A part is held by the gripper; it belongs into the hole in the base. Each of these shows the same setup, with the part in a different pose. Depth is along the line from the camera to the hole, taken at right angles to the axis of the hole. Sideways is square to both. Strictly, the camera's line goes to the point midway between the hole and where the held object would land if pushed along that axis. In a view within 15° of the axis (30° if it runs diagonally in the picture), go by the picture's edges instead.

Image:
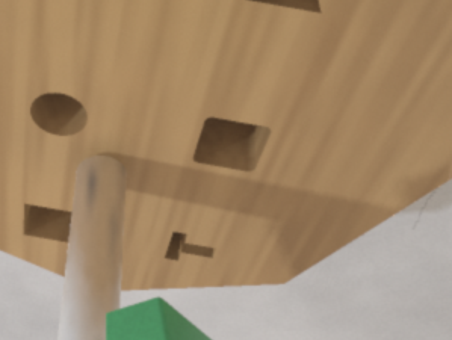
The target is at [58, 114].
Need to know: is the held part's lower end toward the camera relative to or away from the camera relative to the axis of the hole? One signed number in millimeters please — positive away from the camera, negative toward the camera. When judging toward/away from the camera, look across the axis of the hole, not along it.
11
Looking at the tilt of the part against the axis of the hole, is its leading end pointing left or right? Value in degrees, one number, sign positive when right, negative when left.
-4
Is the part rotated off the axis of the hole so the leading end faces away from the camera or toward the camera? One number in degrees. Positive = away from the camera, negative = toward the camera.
3
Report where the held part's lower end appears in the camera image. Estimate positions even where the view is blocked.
[101, 169]

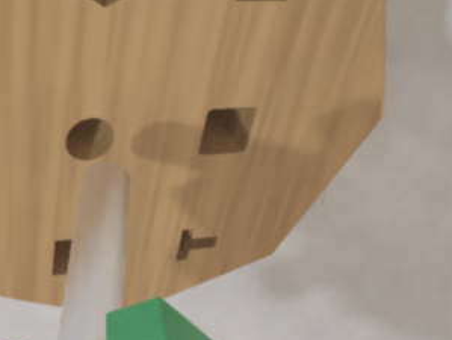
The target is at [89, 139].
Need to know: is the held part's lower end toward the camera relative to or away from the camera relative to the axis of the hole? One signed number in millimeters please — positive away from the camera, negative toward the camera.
0
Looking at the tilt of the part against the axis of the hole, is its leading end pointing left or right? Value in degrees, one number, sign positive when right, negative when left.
21
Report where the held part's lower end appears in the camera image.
[106, 176]

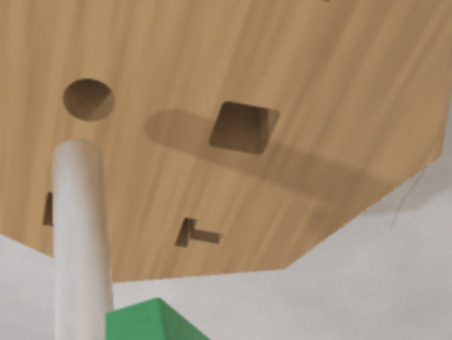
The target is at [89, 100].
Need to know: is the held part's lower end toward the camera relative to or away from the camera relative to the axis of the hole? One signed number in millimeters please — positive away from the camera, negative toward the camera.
1
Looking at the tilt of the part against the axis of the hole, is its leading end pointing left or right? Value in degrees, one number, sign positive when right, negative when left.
-9
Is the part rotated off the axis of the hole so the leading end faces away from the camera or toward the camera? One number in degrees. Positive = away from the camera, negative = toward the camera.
-10
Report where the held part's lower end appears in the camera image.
[77, 151]

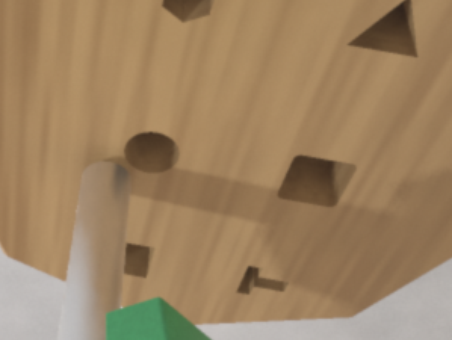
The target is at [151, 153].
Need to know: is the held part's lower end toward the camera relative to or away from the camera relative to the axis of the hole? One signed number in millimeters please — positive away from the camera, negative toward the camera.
6
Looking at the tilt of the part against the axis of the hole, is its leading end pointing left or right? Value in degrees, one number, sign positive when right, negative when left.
-2
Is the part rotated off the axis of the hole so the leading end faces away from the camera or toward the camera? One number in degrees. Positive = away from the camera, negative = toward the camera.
2
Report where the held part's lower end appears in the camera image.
[106, 176]

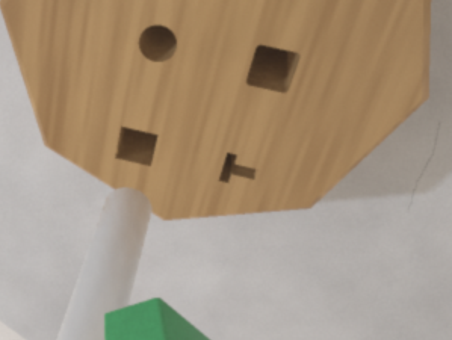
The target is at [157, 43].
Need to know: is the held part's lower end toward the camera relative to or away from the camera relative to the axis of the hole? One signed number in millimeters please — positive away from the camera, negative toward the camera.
5
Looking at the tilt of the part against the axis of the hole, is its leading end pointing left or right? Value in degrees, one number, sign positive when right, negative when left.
0
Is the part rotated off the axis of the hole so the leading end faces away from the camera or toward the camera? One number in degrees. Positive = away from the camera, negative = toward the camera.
0
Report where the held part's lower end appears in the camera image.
[128, 204]

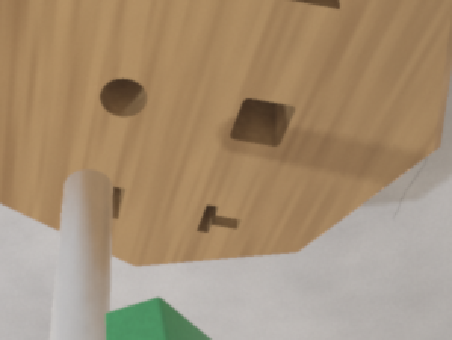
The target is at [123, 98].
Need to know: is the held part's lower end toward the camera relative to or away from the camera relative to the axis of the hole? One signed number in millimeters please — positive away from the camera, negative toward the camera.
2
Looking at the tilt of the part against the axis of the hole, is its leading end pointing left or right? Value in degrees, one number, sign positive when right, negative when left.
-3
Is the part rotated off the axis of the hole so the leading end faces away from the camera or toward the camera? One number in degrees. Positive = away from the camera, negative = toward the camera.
3
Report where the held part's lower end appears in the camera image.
[88, 184]

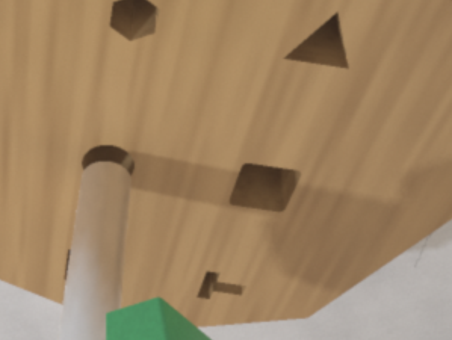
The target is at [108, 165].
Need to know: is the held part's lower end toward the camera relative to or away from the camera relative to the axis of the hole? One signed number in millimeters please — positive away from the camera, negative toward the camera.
0
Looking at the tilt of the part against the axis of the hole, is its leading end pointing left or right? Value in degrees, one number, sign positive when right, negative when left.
0
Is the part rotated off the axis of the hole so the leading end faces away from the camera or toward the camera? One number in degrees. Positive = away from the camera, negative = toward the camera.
0
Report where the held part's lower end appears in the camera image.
[106, 176]

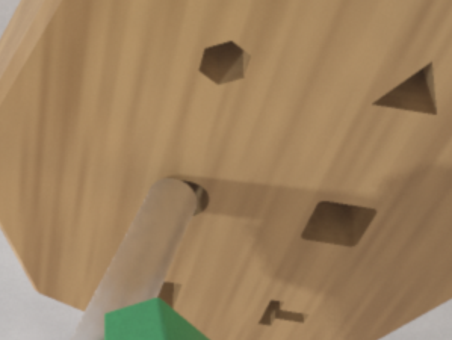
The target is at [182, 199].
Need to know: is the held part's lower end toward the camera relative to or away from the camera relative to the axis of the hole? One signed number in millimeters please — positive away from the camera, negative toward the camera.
-2
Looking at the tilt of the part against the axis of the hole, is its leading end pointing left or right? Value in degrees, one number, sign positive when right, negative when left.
14
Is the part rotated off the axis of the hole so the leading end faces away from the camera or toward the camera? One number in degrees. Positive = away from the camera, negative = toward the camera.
9
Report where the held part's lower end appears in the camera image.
[174, 195]
